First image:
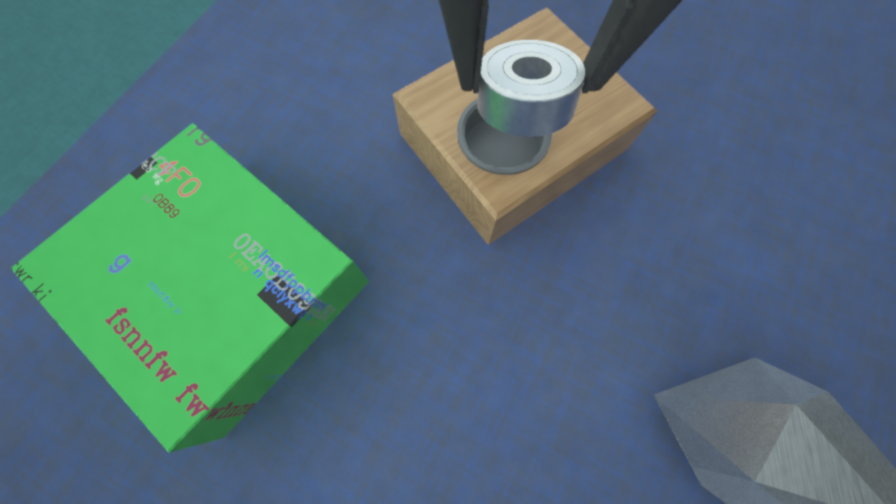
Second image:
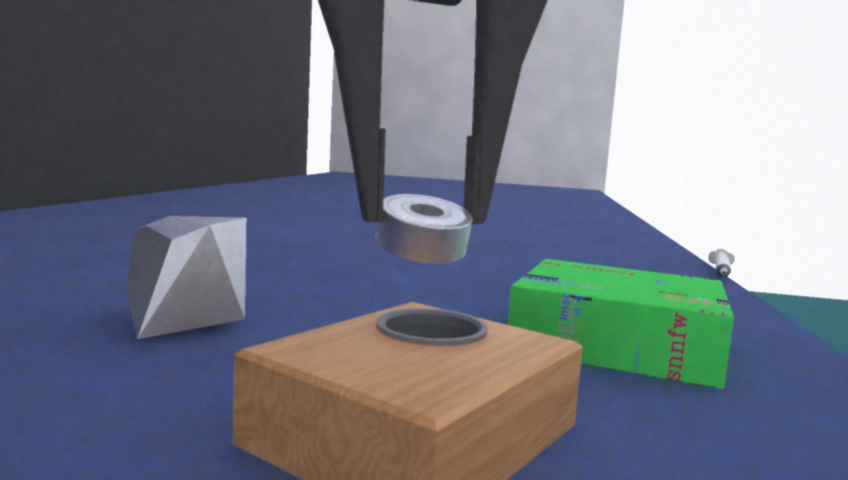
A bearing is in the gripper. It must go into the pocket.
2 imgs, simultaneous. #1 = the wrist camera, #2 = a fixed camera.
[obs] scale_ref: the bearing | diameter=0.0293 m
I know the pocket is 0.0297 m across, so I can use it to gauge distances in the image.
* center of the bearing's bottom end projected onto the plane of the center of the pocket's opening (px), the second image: (416, 316)
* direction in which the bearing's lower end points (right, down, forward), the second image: [-0.16, 0.91, 0.37]
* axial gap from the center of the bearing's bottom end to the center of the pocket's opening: 24 mm
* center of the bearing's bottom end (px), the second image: (420, 243)

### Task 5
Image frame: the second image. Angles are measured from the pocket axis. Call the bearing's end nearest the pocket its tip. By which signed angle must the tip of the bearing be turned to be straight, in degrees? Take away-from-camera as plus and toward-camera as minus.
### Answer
-13°

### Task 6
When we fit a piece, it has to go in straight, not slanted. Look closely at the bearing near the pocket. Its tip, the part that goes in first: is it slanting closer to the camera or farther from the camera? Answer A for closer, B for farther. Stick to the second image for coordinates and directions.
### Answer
B
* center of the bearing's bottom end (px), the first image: (525, 104)
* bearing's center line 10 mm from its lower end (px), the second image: (425, 214)
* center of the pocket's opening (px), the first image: (504, 130)
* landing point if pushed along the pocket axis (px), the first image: (512, 149)
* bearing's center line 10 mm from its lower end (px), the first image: (530, 72)
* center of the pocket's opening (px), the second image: (432, 322)
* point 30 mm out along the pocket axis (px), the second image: (438, 228)

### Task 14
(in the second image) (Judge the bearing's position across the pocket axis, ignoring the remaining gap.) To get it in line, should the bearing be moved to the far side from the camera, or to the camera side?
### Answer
To the camera side, 7 mm.

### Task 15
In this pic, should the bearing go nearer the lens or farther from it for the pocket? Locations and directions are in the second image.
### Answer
Nearer
